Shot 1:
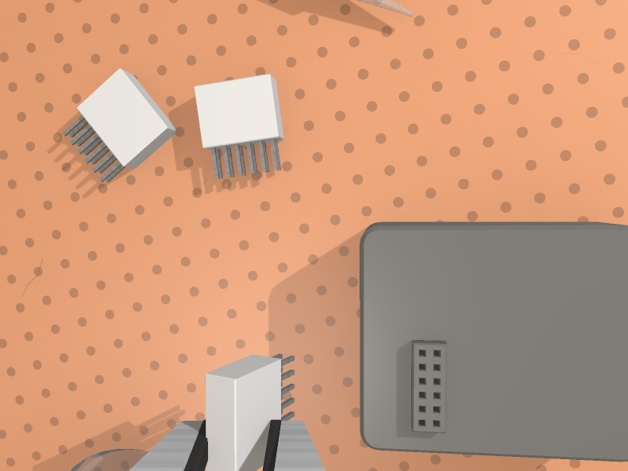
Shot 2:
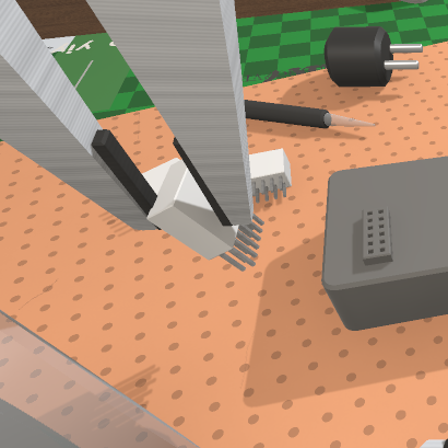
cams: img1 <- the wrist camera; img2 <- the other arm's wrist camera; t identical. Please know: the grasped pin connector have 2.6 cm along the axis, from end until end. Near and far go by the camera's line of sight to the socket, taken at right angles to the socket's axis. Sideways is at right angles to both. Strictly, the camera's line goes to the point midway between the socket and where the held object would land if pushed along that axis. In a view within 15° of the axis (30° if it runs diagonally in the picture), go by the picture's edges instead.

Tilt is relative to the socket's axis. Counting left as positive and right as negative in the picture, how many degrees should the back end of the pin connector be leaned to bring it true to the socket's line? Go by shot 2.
-20°
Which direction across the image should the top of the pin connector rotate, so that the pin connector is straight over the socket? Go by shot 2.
Right
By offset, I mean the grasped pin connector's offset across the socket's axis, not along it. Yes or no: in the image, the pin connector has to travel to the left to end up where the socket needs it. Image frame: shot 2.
No
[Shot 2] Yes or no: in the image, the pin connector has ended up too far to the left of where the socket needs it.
Yes
